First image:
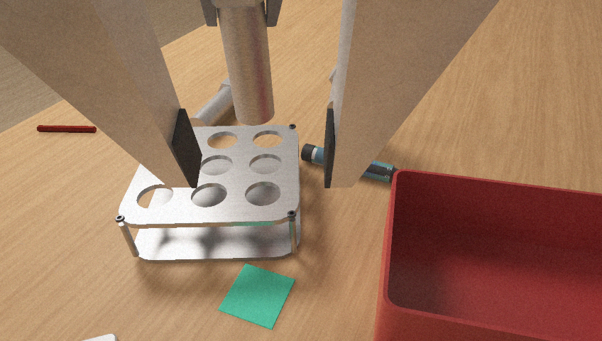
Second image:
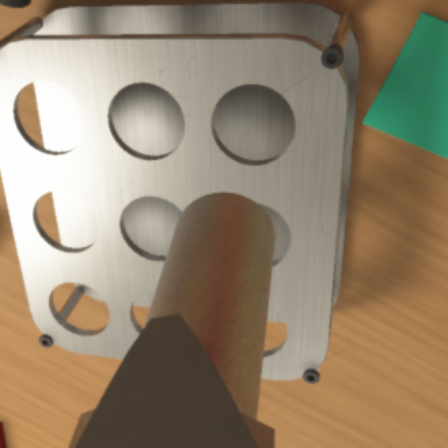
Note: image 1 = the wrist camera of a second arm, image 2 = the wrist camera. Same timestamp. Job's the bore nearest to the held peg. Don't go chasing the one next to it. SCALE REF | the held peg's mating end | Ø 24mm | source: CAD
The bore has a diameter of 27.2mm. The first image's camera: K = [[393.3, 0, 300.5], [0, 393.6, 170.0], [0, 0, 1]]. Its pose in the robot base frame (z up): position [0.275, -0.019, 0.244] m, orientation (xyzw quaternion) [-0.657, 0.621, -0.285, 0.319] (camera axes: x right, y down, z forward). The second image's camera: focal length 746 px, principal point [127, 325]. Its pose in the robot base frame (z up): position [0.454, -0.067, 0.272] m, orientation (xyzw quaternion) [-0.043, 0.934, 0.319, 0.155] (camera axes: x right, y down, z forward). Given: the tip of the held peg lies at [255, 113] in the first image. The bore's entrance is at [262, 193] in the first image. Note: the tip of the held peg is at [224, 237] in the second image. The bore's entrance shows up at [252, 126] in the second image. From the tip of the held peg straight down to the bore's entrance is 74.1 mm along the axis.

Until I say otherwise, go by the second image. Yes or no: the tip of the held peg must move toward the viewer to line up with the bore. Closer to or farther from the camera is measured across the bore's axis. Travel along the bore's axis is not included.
no
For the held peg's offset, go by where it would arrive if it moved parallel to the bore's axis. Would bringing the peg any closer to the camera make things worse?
Yes
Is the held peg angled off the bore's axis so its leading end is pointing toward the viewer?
no
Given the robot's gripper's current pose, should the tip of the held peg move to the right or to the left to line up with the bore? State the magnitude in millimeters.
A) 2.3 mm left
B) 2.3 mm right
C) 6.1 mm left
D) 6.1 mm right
C
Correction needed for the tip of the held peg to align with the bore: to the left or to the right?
left
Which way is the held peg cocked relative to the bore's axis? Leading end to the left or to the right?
left
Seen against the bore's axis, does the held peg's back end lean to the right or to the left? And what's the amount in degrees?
right, 6°
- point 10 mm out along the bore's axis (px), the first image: [261, 183]
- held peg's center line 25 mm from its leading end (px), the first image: [250, 78]
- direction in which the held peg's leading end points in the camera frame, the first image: [0.02, 0.69, 0.72]
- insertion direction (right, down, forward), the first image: [0.02, 0.77, 0.63]
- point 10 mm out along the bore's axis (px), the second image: [246, 138]
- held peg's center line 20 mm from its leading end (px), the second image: [215, 283]
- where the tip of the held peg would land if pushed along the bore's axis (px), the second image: [276, 121]
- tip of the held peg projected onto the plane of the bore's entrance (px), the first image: [264, 200]
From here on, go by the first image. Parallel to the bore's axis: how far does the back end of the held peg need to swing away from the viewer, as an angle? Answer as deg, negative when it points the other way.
7
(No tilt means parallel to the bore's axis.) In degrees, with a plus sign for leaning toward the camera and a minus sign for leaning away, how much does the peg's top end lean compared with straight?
+7°
